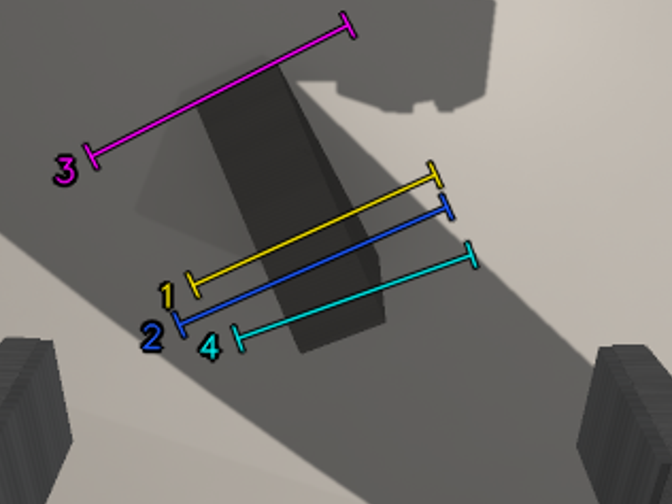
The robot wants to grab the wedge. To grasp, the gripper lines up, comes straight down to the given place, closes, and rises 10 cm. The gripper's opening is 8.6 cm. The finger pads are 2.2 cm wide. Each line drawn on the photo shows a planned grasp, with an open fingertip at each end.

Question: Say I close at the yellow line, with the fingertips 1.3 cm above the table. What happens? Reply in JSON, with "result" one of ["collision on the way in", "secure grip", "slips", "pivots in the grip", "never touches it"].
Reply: {"result": "secure grip"}
